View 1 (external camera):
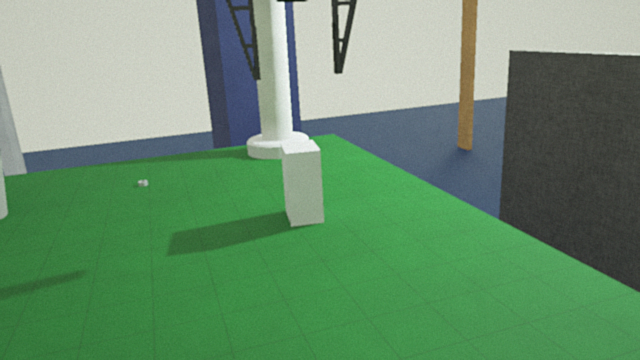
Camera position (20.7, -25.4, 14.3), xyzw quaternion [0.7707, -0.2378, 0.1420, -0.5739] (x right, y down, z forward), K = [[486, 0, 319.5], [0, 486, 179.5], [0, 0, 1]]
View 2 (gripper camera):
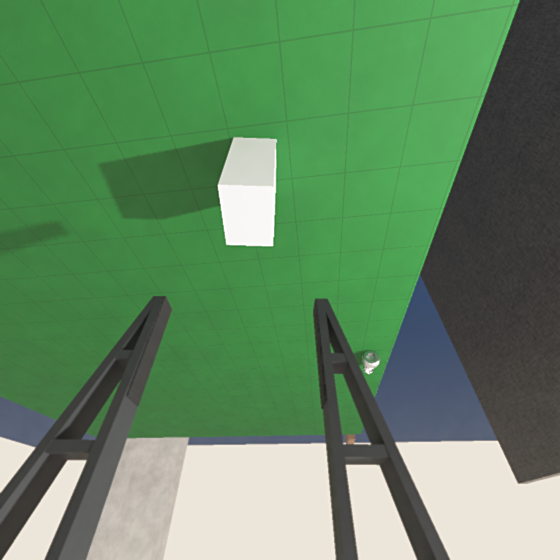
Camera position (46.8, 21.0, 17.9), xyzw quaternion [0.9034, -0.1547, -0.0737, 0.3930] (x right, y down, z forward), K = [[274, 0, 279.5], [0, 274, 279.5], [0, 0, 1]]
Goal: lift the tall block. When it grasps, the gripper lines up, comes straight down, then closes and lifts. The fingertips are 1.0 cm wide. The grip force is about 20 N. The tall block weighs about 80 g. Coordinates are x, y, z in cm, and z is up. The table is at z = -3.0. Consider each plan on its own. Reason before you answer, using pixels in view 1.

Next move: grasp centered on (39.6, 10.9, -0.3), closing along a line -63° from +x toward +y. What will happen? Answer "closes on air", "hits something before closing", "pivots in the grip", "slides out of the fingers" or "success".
Open fingertips: (263, 194) and (324, 204)
Their height above the table: 2.7 cm
Way in: clear.
The fingers overlap it by 4.1 cm from their tips.
They meet a corner or a slope.
That's too steep for friction to hold.
Answer: slides out of the fingers

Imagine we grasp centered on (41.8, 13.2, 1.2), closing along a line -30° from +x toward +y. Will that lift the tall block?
Open fingertips: (265, 174) and (335, 170)
Their height above the table: 4.2 cm
Way in: clear.
The fingers overlap it by 2.6 cm from their tips.
Width at the pads: 3.2 cm
Once gripped, the pads press on it about 10° from head-on.
Weight: about 80 g
Center of mass: (302, 182), 0.6 cm horizontally from the middle of where it's gripped
The pads can hold that.
Answer: Yes

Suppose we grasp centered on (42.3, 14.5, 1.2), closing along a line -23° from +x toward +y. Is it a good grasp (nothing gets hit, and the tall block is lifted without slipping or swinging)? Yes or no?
Open fingertips: (264, 171) and (331, 165)
Their height above the table: 4.2 cm
Way in: clear.
The fingers overlap it by 2.6 cm from their tips.
Width at the pads: 3.0 cm
Once gripped, the pads press on it head-on.
Weight: about 80 g
Center of mass: (302, 182), 2.0 cm horizontally from the middle of where it's gripped
The pads can hold that.
Answer: Yes

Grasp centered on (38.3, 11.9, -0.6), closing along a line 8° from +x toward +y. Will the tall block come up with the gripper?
Open fingertips: (244, 212) and (304, 193)
Their height above the table: 2.4 cm
Way in: a finger hits the tall block at (304, 148).
Answer: No.

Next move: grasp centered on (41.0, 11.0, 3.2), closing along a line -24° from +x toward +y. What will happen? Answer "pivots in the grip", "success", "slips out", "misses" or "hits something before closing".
Open fingertips: (266, 162) and (340, 155)
Their height above the table: 6.2 cm
Way in: clear.
The fingers overlap it by 0.7 cm from their tips.
Width at the pads: 3.0 cm
Once gripped, the pads press on it head-on.
Weight: about 80 g
Center of mass: (302, 182), 1.9 cm horizontally from the middle of where it's gripped
The pads can hold that.
Answer: success

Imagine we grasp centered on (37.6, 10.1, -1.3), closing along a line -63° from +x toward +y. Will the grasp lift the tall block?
Open fingertips: (248, 212) and (310, 224)
Their height above the table: 1.7 cm
Way in: clear.
Between the pads: nothing. They close 1.7 cm to the side of it.
Answer: No

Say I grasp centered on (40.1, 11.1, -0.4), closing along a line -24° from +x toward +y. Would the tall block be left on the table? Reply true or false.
Open fingertips: (260, 202) and (333, 195)
Their height above the table: 2.6 cm
Way in: clear.
The fingers overlap it by 4.3 cm from their tips.
Width at the pads: 3.0 cm
Once gripped, the pads press on it head-on.
Weight: about 80 g
Center of mass: (302, 182), 2.0 cm horizontally from the middle of where it's gripped
The pads can hold that.
Answer: false

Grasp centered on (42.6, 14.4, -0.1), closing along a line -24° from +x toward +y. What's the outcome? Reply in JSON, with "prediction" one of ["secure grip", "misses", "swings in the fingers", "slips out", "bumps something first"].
Open fingertips: (268, 184) and (335, 177)
Their height above the table: 2.9 cm
Way in: clear.
The fingers overlap it by 3.9 cm from their tips.
Width at the pads: 3.0 cm
Once gripped, the pads press on it head-on.
Weight: about 80 g
Center of mass: (302, 182), 2.0 cm horizontally from the middle of where it's gripped
The pads can hold that.
Answer: {"prediction": "secure grip"}
